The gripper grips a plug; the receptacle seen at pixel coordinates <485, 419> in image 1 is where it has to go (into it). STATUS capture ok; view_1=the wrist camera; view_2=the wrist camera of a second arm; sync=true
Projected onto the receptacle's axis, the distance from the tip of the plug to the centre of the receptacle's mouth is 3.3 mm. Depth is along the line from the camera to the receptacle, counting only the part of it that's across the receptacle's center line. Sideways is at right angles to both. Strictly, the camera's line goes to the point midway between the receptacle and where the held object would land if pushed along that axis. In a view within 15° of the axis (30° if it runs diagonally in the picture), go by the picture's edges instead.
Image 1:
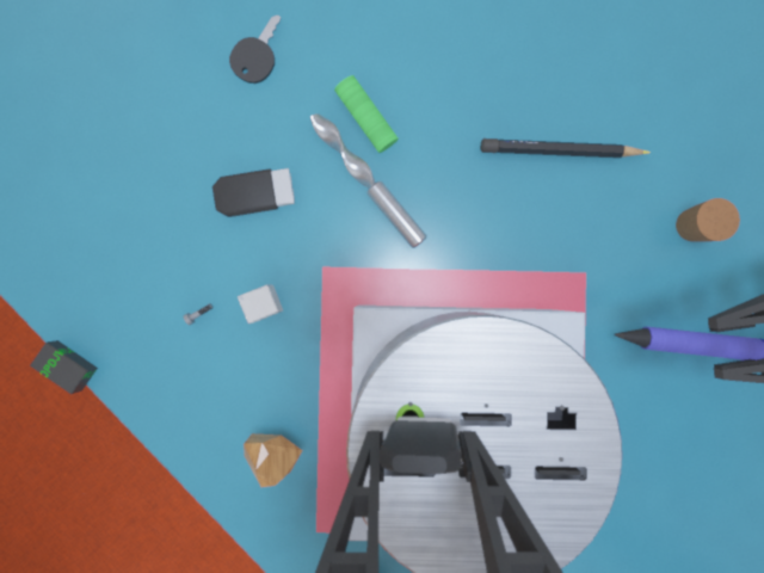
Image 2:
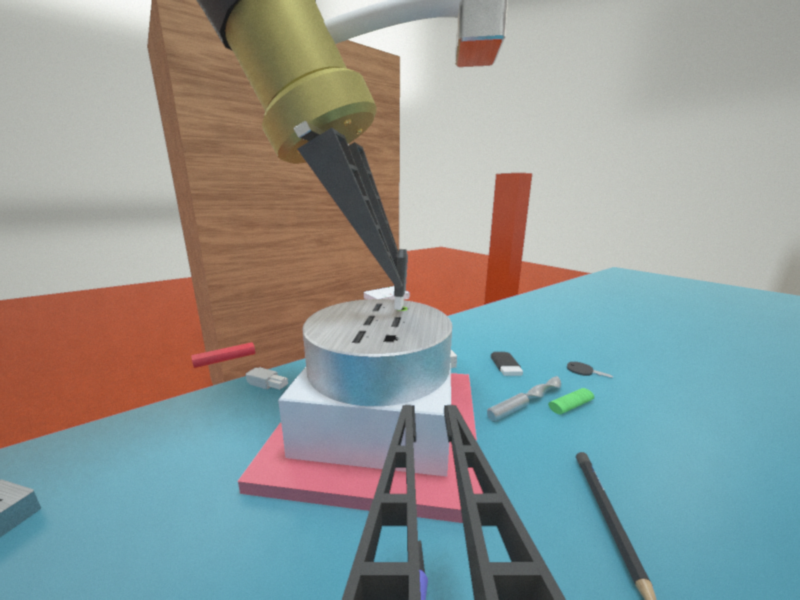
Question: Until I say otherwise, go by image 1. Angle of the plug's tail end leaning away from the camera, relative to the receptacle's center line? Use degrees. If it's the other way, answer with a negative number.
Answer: -6

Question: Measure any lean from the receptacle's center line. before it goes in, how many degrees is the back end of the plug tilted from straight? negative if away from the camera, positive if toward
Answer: +6°

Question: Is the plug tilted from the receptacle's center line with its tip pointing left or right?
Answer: Right

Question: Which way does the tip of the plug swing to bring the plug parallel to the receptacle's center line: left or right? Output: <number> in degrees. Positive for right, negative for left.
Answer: -5
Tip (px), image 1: [424, 424]
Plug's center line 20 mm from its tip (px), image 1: [422, 438]
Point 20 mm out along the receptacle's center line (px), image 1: [498, 435]
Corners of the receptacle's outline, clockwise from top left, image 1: [459, 411], [512, 413], [512, 427], [459, 426]
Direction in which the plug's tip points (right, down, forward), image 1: [0.12, 0.06, 0.99]
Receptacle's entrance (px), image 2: [396, 321]
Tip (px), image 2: [398, 307]
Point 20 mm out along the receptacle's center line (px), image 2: [396, 297]
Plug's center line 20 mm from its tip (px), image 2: [400, 283]
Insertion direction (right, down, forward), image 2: [-0.01, 0.95, 0.30]
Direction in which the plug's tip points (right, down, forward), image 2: [-0.07, 0.98, 0.19]
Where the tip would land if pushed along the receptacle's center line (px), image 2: [398, 310]
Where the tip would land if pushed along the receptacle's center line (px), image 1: [423, 422]
